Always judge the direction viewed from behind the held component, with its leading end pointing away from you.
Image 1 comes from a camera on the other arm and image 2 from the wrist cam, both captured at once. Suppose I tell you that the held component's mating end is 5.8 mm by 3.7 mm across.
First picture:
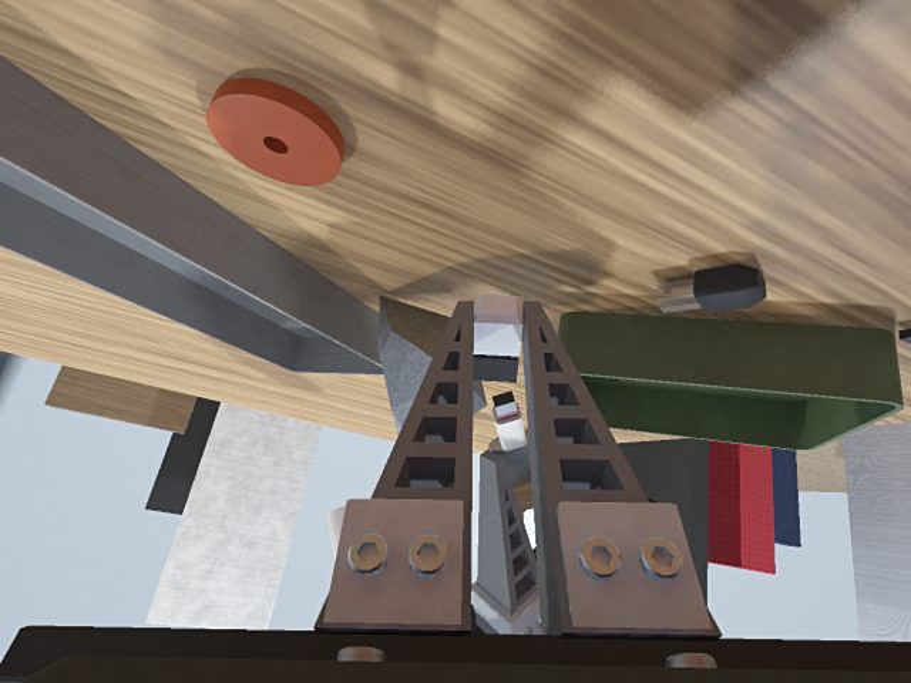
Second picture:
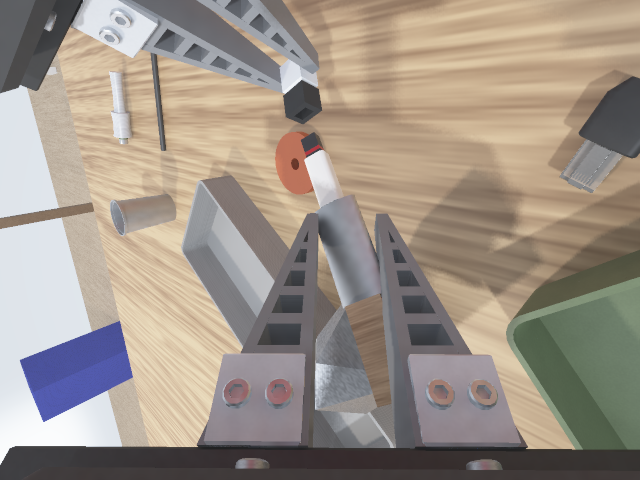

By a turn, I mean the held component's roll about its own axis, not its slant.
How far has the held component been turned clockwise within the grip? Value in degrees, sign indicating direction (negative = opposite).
-27

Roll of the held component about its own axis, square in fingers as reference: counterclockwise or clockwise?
counterclockwise
